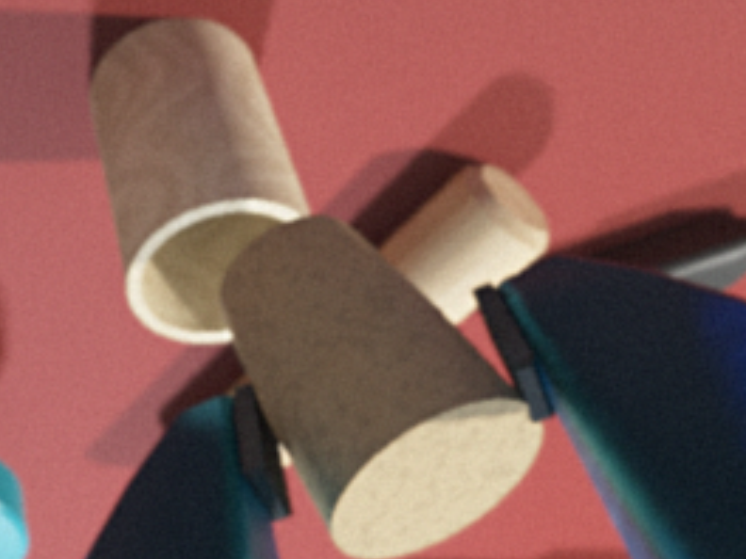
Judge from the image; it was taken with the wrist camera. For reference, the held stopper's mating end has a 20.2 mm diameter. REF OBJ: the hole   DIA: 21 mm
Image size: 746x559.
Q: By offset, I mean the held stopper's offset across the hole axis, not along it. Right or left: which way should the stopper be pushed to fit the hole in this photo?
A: It should be pushed to the left.

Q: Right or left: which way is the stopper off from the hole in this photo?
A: It's off to the right.

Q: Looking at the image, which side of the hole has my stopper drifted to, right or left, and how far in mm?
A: Right, 7 mm

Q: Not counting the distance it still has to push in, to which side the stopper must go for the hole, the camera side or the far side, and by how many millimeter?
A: To the far side, 8 mm.

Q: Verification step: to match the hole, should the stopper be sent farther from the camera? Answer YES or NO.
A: YES

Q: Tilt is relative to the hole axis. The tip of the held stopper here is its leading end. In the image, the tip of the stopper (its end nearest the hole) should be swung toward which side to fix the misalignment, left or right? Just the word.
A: right

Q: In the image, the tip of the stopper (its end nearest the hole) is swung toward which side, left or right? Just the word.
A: left
